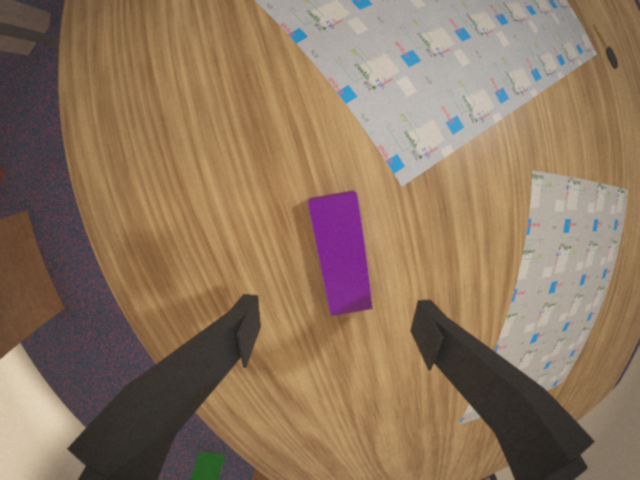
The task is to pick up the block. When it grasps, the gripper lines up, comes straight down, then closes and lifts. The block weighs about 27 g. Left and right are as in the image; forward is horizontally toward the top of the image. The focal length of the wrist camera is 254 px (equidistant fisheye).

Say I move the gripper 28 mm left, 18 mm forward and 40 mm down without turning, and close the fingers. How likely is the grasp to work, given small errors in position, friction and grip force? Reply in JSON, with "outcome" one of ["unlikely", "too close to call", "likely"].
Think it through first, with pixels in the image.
Open fingertips: (228, 249) and (352, 255)
Their height above the table: 8 mm
Way in: a finger hits the block at (357, 244).
Answer: {"outcome": "unlikely"}

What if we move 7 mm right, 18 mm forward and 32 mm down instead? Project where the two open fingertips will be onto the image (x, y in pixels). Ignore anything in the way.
(281, 255) and (411, 260)

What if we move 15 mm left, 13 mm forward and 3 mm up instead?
(225, 289) and (389, 297)
